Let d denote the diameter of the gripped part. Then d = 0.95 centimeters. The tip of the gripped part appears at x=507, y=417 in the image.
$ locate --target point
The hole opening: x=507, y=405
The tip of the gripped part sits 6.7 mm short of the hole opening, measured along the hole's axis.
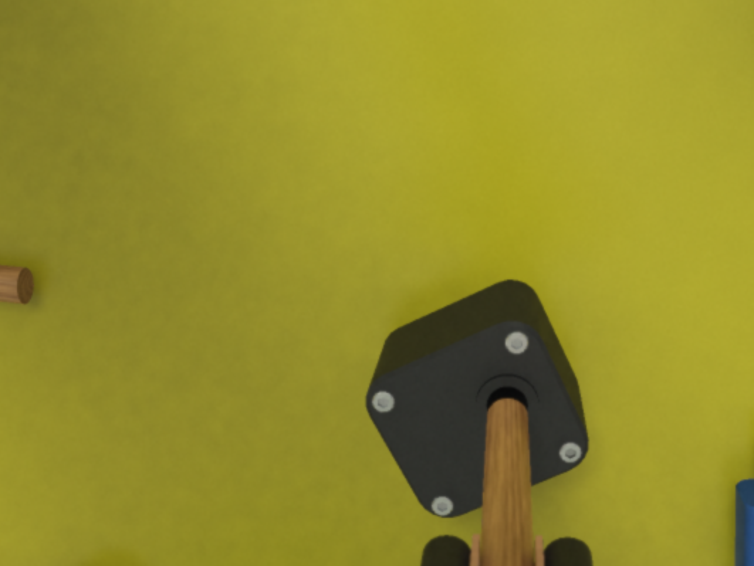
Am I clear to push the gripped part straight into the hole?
Yes. It's lined up and straight, so slide it straight in.
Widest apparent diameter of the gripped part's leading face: 41 px
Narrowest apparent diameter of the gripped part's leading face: 37 px
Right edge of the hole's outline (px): x=527, y=405
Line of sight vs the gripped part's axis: 24 deg
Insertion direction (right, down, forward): [-0.01, -0.42, 0.91]
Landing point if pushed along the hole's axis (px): x=507, y=406
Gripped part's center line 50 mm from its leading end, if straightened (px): x=507, y=524
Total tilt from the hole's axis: 0 deg
